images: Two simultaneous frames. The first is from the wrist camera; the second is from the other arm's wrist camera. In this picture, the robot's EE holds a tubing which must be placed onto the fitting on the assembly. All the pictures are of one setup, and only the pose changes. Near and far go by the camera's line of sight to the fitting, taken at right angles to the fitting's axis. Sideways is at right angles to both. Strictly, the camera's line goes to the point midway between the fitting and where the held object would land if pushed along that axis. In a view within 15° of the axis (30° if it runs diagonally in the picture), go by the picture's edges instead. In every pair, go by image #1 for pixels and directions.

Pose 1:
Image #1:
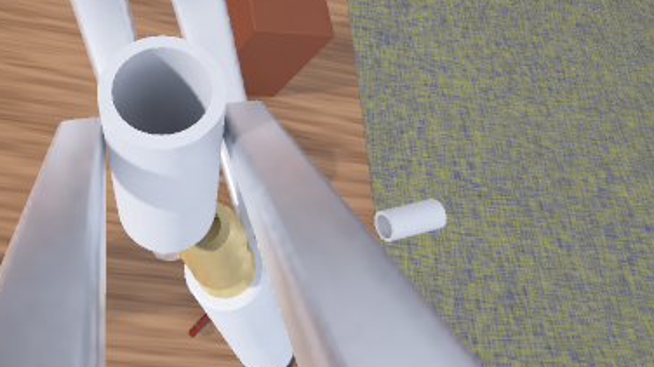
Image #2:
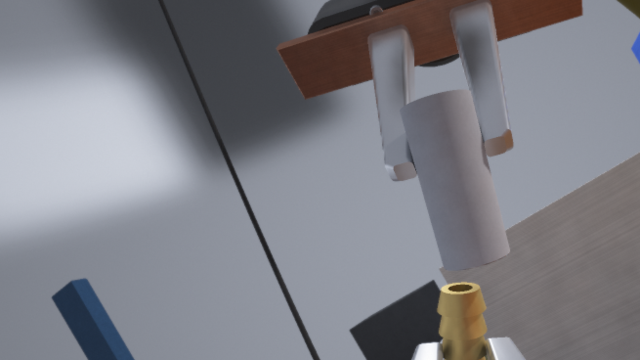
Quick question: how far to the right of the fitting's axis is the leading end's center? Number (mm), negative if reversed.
-3
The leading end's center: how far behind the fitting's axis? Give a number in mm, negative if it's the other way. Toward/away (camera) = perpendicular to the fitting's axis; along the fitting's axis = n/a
+3
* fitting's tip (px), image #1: (203, 225)
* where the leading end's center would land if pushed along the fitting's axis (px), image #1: (176, 219)
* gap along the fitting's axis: 7 mm

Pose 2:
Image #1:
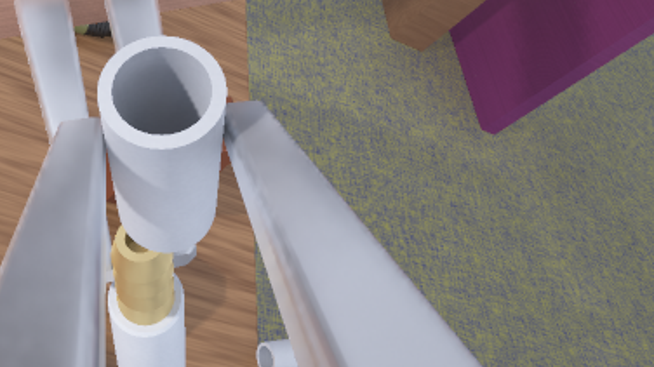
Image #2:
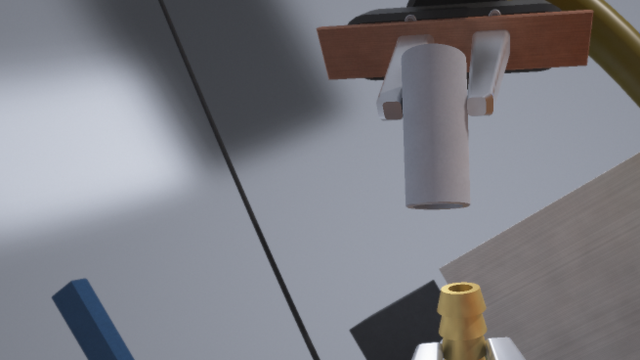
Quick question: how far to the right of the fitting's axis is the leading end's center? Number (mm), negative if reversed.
+5
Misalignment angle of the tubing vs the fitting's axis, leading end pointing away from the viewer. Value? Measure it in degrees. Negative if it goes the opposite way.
+11
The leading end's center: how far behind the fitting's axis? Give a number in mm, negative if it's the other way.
-5
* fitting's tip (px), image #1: (140, 238)
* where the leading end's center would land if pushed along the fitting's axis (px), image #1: (169, 264)
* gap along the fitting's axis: 19 mm

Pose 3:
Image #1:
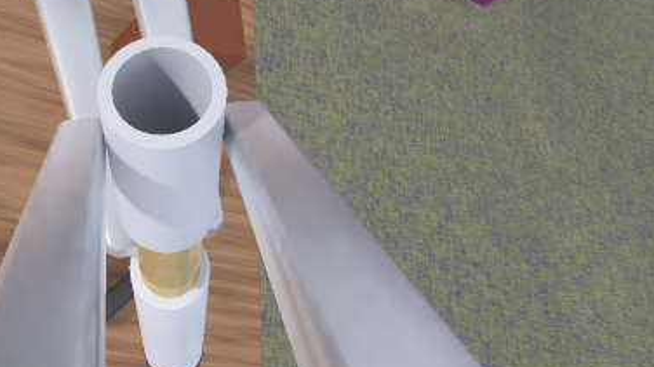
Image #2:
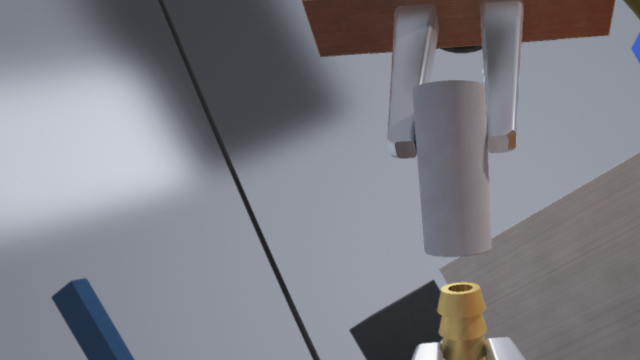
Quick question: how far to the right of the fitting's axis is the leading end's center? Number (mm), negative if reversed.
0
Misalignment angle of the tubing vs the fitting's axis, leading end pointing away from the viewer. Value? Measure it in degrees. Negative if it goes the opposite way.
0
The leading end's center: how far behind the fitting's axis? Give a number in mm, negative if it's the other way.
0
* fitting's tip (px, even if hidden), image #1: (167, 224)
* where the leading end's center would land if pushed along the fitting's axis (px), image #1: (167, 224)
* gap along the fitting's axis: 9 mm

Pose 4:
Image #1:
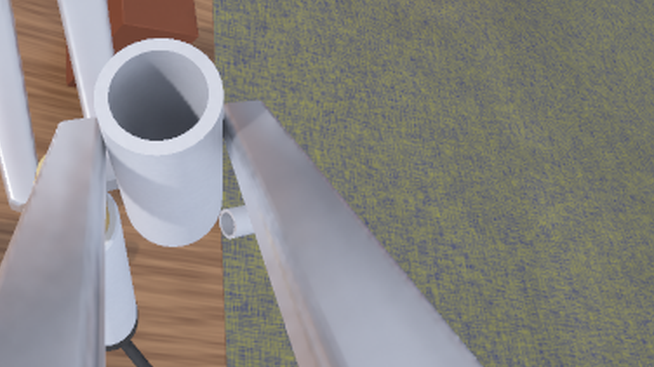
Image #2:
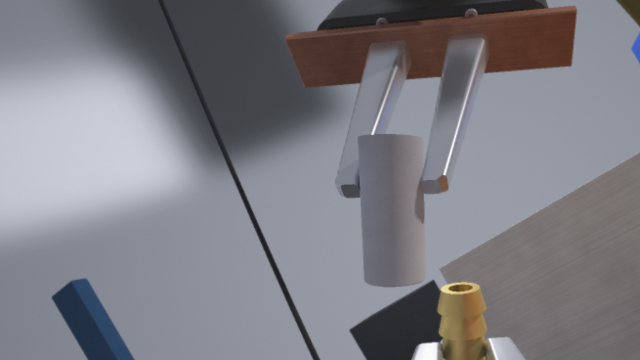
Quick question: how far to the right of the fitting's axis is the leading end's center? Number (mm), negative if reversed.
+17
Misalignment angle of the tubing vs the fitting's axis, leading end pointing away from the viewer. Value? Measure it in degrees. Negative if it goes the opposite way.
+2
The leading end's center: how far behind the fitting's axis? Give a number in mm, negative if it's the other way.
-8
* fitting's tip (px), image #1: (63, 171)
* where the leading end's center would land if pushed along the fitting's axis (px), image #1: (173, 198)
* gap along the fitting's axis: 1 mm

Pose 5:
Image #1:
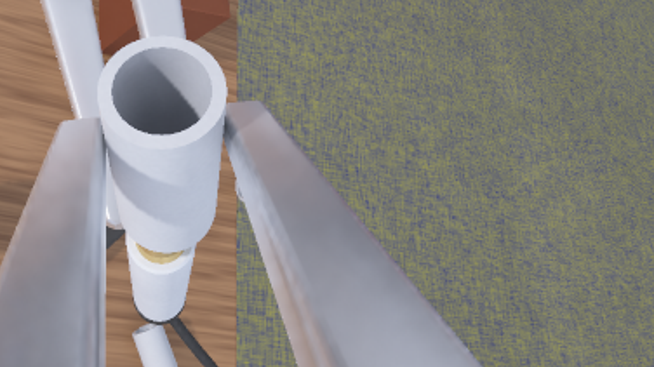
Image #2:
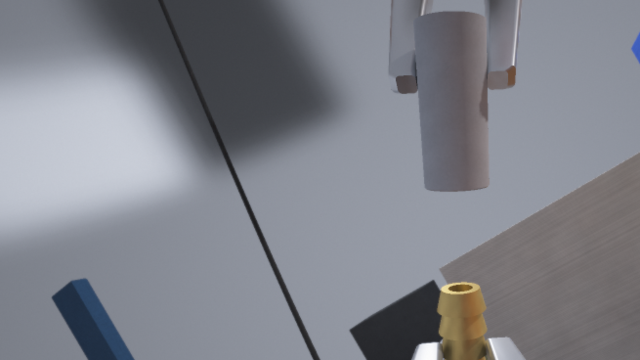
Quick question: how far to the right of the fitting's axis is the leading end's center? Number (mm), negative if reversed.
+1
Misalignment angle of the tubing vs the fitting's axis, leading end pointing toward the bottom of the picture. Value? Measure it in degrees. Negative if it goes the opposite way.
+5
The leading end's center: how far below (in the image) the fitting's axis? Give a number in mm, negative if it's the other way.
+6
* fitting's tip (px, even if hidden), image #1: (162, 206)
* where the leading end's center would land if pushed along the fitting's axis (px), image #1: (165, 240)
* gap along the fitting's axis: 23 mm
